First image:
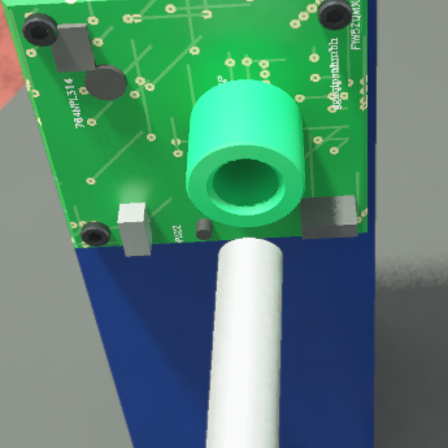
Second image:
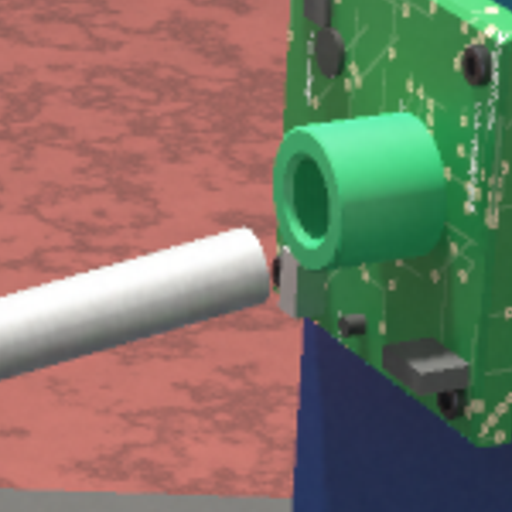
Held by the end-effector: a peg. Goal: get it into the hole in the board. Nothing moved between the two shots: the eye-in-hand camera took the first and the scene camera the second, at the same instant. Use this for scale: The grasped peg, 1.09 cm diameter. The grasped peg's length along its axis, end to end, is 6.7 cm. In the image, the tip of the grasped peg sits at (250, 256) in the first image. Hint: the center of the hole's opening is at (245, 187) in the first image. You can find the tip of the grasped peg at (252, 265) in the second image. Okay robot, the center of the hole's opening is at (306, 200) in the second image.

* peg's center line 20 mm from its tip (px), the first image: (246, 361)
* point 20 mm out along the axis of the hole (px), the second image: (177, 219)
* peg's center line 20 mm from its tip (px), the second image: (121, 304)
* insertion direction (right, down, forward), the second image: [0.88, -0.17, 0.43]
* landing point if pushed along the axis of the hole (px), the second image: (303, 257)
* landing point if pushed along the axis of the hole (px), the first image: (250, 222)

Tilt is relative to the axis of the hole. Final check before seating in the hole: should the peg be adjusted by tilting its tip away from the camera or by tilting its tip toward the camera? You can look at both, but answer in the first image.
It should be adjusted by tilting its tip 9° away from the camera.

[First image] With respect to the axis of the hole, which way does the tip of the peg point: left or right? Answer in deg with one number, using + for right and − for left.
2

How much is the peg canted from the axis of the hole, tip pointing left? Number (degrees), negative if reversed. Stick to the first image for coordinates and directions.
-2

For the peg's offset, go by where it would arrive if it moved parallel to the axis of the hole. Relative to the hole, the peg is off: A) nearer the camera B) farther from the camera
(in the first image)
B

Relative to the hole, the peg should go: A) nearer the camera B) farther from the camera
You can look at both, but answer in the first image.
A
